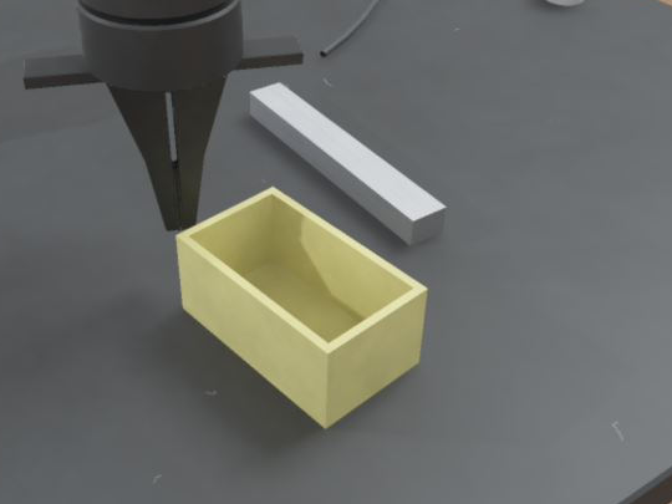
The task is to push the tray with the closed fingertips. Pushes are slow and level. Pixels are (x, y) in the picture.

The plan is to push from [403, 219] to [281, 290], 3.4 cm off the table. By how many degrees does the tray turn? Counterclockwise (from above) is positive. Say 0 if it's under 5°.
0
